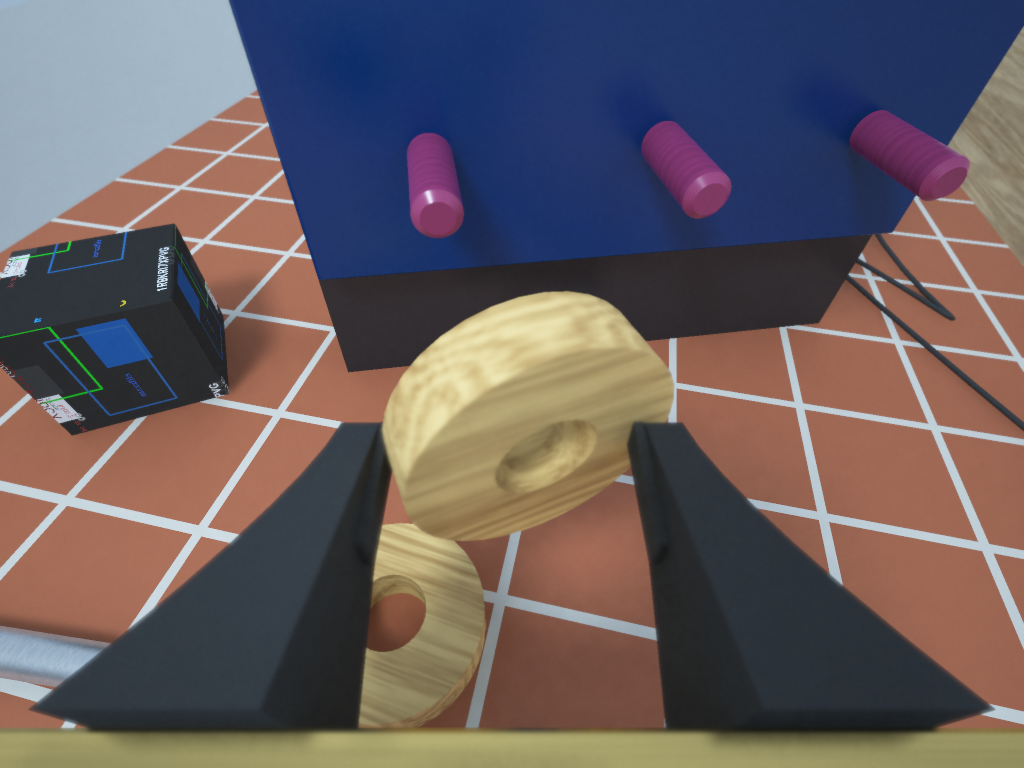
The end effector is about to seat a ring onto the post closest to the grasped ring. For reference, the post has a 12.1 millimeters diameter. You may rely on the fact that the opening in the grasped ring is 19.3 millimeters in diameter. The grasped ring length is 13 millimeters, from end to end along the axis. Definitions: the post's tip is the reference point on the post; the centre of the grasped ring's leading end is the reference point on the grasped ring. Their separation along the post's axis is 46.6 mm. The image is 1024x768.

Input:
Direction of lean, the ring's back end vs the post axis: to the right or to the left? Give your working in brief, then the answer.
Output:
Leading end at x=515, y=401
10 mm back along its center line: x=538, y=442
If it were straight, that would be at x=525, y=445
The difference has a component of 13.7 px to the right
At about 5.76 px/mm, that's 13.7 / 5.76 = 2.4 mm
Its back end leans asin(2.4 / 10) = 14° that way, so its leading end points to the left
So: Right
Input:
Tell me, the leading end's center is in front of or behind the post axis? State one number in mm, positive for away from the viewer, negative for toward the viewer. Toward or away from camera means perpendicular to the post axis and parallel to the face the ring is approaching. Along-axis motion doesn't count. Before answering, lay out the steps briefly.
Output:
Leading end at x=515, y=401, post at x=438, y=218
Gap along the axis ≈ 46.6 mm
Pushed straight on, it lands at x=484, y=258
Its miss has a component of 46.2 px away from the viewer
Scale that way ≈ 3.74 px/mm
Offset = 46.2 / 3.74 = 12.4 mm
So: +12.4
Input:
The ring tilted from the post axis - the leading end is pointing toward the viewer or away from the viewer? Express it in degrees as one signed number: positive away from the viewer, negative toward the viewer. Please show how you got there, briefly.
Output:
Leading end at x=515, y=401
10 mm back along its center line: x=538, y=442
If it were straight, that would be at x=525, y=445
The difference has a component of 1.2 px away from the viewer
At about 3.31 px/mm, that's 1.2 / 3.31 = 0.4 mm
Its back end leans asin(0.4 / 10) = 2° that way, so its leading end points toward the viewer
So: -2
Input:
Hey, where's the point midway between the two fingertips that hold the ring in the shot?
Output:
x=511, y=432
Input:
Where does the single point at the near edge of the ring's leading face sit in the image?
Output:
x=505, y=300
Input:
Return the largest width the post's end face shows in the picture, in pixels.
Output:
37 px
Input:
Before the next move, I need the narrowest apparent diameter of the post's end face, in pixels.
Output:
33 px
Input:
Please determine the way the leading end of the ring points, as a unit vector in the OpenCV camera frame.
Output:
[-0.39, -0.69, 0.60]
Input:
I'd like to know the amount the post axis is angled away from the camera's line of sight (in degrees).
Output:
30 deg
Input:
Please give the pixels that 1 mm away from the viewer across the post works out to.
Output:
4.1
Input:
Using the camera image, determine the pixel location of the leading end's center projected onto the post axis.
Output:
x=456, y=364
